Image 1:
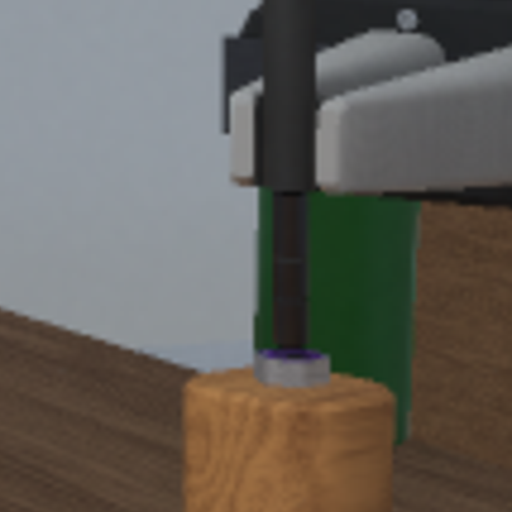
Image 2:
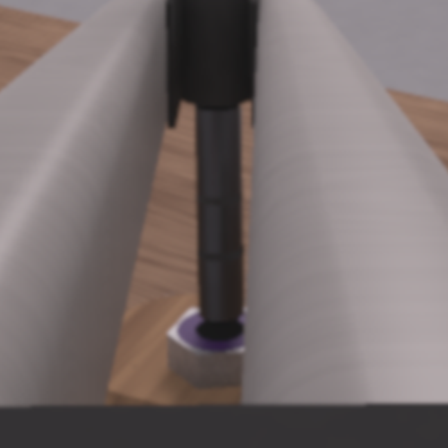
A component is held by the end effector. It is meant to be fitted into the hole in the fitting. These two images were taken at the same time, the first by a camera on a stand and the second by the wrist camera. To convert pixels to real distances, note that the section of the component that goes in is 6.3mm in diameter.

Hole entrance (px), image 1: (291, 354)
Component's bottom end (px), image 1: (291, 346)
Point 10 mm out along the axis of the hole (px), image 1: (292, 301)
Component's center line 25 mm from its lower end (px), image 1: (290, 213)
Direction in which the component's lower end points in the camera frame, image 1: [-0.07, 0.93, 0.36]
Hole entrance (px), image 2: (220, 329)
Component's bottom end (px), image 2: (221, 319)
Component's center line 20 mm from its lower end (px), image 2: (219, 172)
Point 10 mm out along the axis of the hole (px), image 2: (219, 259)
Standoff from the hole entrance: 1.5 mm
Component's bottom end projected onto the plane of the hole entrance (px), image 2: (221, 329)
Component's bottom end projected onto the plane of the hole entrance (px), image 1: (291, 354)
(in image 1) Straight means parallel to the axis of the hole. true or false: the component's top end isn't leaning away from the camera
true
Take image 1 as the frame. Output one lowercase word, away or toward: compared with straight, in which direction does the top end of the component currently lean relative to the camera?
toward
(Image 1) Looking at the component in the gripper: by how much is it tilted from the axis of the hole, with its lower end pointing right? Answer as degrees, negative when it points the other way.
1
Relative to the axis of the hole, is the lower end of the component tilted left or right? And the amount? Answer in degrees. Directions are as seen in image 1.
1° right
